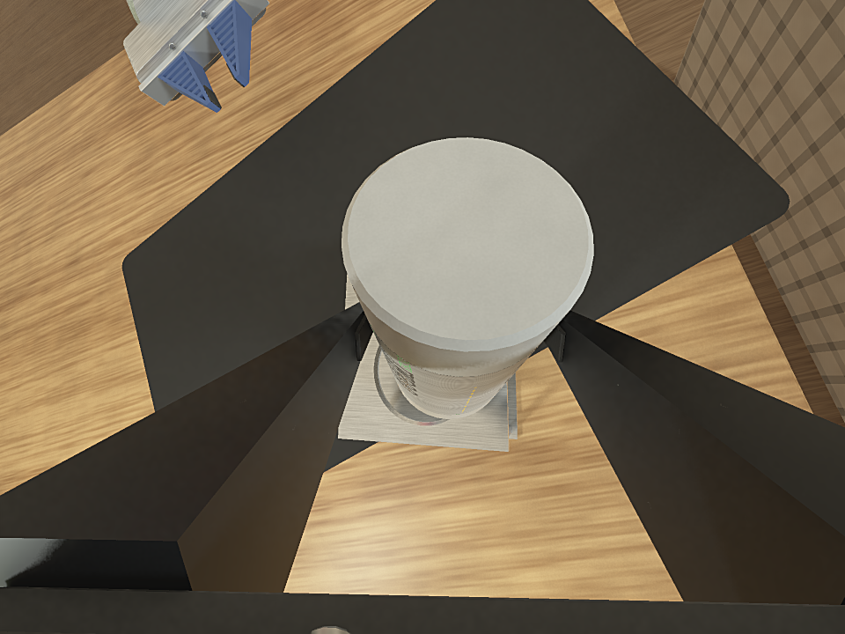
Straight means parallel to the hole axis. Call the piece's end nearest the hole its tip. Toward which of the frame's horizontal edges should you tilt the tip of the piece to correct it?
Toward the top edge
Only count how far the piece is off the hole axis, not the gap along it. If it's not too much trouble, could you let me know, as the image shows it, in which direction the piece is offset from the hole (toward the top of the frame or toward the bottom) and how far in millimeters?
Toward the top of the frame, 4.3 mm
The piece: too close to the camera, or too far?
Too close
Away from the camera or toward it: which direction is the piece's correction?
Away from the camera.
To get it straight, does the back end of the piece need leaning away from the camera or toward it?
Away from the camera
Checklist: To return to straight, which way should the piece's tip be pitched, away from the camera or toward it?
The tip should be pitched 17° toward the camera.
